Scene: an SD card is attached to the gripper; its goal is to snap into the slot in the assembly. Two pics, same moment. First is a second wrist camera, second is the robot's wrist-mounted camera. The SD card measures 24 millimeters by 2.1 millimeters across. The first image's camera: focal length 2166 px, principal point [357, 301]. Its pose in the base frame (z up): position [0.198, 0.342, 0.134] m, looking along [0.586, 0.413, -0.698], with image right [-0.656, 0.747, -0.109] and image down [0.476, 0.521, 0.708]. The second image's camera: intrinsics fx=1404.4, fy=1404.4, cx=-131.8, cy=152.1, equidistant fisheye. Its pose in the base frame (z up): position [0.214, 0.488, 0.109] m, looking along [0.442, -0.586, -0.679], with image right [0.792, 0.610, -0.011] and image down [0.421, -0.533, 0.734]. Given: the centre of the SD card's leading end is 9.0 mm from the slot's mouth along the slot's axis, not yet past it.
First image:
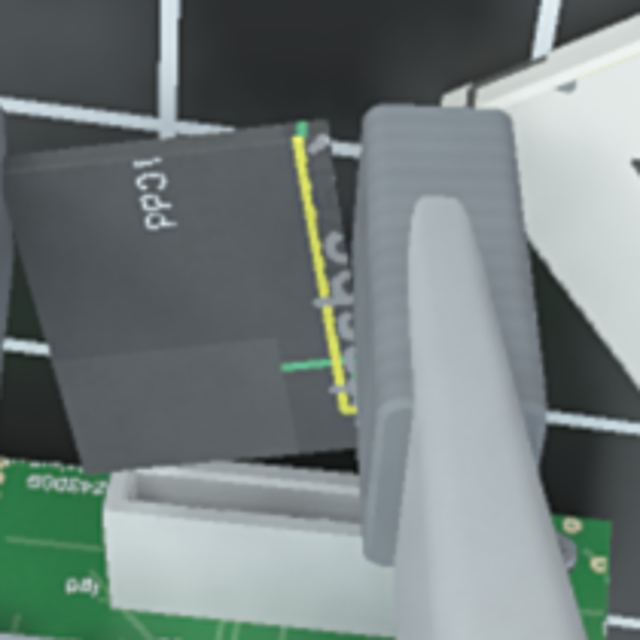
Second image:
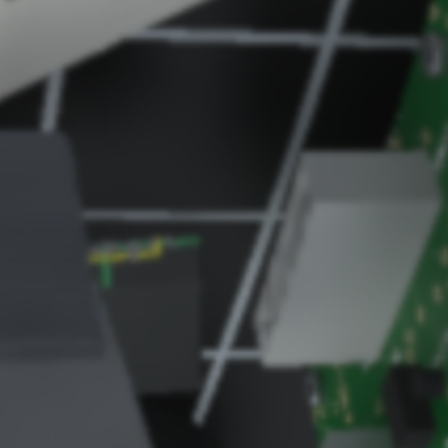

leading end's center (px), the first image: [231, 452]
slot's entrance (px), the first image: [275, 497]
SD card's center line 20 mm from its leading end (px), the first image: [190, 270]
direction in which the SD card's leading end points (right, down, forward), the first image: [0.12, 0.74, 0.67]
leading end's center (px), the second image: [201, 309]
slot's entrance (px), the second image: [282, 266]
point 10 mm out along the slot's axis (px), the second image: [192, 268]
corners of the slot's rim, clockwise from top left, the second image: [301, 178], [307, 201], [263, 344], [259, 322]
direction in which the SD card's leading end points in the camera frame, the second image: [0.98, -0.09, -0.18]
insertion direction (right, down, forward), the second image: [1.00, -0.02, -0.03]
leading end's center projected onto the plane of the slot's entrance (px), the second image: [281, 306]
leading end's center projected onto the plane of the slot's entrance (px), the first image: [233, 521]
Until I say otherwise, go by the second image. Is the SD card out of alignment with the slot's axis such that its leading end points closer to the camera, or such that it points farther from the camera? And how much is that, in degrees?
8.5° closer
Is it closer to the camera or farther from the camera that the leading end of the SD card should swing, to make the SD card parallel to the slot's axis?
farther
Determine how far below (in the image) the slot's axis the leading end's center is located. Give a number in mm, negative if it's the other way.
4.4
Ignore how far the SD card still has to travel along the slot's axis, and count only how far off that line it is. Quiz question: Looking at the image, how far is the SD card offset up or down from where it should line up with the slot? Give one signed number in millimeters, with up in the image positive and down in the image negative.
-4.4 mm
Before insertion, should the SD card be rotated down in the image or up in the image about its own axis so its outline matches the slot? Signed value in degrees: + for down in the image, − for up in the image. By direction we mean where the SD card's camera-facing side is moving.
8.0
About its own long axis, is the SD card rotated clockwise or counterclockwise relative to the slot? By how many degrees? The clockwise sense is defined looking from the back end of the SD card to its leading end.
8.0° counterclockwise
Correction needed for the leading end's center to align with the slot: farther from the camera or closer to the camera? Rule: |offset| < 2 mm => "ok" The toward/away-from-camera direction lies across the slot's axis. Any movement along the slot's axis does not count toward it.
ok
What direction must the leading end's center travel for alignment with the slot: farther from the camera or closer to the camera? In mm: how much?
0.7 mm closer
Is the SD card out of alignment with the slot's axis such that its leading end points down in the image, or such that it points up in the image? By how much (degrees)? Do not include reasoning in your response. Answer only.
3.2° up
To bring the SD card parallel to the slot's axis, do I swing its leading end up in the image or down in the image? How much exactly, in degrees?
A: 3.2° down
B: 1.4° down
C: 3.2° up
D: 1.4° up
A
